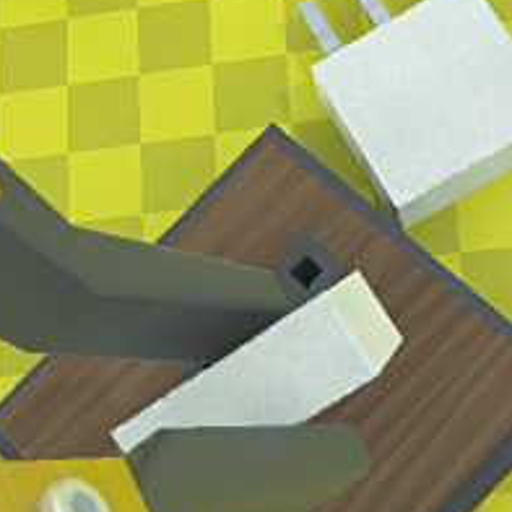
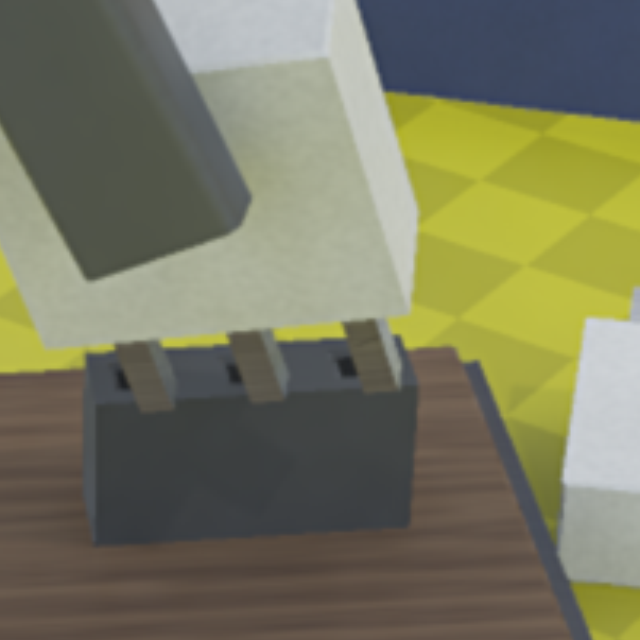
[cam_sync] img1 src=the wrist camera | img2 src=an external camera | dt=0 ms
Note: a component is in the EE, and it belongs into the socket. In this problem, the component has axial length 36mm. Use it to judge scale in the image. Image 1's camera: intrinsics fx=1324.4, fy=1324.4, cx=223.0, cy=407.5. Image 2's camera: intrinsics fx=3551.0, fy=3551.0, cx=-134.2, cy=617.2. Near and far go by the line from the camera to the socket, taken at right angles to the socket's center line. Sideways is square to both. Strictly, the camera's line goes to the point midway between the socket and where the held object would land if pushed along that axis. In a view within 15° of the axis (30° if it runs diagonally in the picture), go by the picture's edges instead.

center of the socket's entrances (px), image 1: (261, 316)
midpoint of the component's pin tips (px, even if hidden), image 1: (303, 350)
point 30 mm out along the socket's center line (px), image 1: (207, 229)
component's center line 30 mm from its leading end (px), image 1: (253, 393)
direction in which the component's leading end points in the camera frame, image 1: [0.22, -0.18, 0.96]
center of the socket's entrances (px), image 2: (249, 368)
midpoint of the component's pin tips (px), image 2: (269, 388)
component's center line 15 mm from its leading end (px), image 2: (218, 247)
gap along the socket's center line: 3.1 mm
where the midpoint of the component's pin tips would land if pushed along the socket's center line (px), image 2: (268, 425)
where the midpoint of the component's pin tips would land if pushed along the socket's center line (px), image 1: (307, 357)

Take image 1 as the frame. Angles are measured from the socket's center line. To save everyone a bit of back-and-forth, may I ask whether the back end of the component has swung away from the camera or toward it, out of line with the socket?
Toward

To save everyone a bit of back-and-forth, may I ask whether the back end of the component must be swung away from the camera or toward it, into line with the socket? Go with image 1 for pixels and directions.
Away

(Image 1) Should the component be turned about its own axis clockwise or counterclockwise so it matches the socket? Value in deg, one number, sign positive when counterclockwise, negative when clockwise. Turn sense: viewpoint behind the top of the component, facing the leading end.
16

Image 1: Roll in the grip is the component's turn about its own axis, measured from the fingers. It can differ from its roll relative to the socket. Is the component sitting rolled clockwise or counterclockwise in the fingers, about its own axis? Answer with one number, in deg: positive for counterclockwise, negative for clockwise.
1

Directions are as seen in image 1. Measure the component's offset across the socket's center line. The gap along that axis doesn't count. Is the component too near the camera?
Yes

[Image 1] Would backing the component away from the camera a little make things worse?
No

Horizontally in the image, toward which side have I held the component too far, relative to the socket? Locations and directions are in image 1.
The right.

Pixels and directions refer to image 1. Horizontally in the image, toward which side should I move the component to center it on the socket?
The left.

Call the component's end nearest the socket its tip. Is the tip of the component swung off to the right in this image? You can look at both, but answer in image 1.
Yes.

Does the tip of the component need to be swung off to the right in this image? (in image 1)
No.
